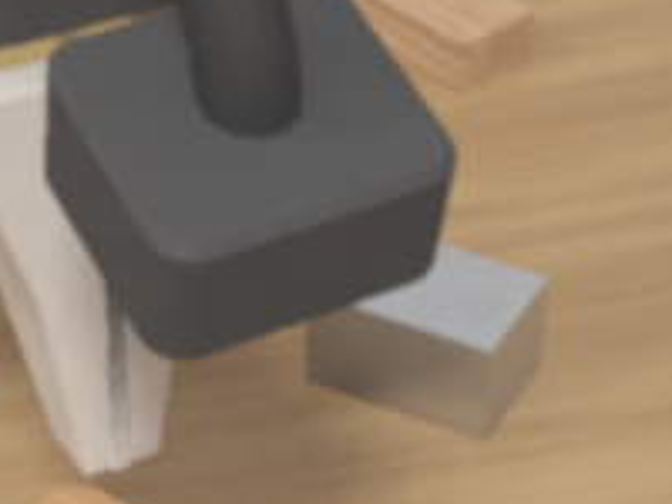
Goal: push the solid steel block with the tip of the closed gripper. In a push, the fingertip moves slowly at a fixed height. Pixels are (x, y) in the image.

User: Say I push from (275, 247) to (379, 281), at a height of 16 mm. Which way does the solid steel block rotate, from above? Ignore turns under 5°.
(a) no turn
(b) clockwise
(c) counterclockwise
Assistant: b
